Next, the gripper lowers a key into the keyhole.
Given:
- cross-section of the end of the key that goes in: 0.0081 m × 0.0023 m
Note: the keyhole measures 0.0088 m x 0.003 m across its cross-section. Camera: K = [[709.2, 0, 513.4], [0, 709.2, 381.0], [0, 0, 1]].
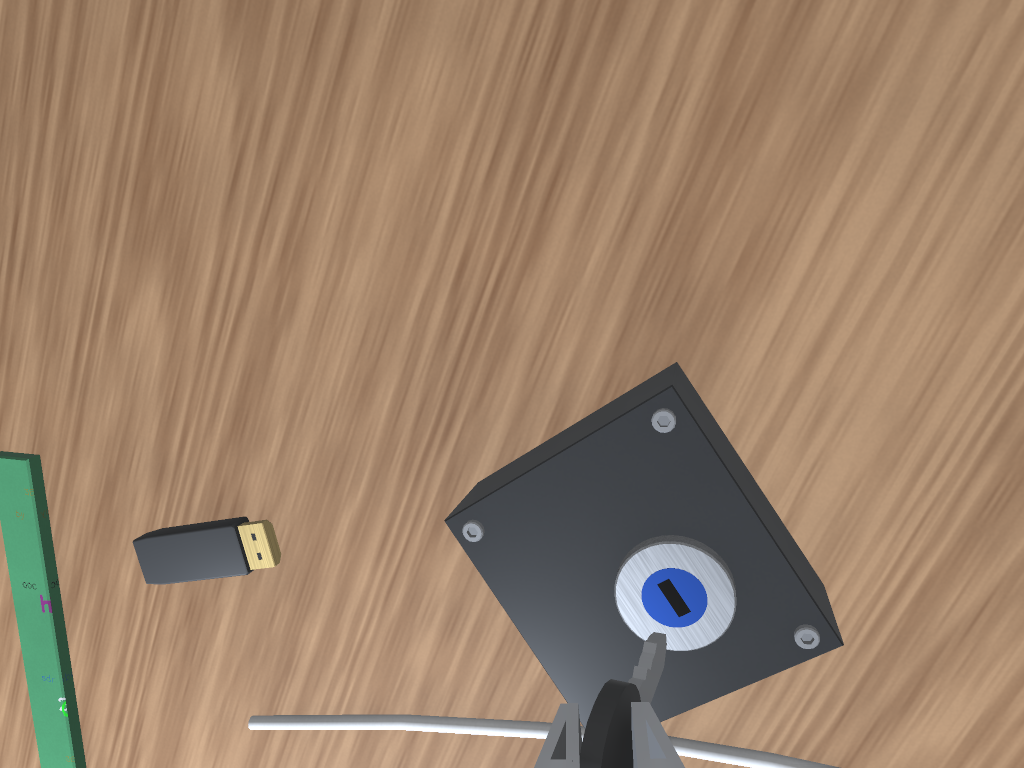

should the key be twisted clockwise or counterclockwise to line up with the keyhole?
counterclockwise

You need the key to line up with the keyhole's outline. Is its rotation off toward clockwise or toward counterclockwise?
It's off toward clockwise.

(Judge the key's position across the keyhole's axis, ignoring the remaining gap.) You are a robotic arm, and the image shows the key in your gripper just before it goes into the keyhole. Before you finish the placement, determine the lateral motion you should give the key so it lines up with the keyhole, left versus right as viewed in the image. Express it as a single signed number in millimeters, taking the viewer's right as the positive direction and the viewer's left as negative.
+2 mm

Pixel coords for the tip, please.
(660, 638)

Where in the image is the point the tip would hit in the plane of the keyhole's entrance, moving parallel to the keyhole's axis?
(665, 589)

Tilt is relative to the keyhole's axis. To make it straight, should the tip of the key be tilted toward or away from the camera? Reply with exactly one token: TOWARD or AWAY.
AWAY

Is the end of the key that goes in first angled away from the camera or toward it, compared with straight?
toward

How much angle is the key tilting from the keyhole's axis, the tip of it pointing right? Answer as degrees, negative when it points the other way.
+10

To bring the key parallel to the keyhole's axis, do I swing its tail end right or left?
right

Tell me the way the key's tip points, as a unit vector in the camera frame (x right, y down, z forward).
[0.42, -0.32, 0.85]

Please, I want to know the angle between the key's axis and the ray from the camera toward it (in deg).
41°

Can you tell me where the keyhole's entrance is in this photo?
(674, 598)

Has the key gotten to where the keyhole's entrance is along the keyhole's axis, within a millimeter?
no

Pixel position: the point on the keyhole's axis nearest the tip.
(670, 647)

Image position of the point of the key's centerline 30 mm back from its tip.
(612, 758)

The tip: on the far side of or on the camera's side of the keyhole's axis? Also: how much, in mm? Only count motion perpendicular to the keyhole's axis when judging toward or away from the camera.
camera's side, 2 mm

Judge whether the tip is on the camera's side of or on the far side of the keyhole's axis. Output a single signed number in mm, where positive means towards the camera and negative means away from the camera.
+2

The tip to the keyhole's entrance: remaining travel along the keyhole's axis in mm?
19 mm
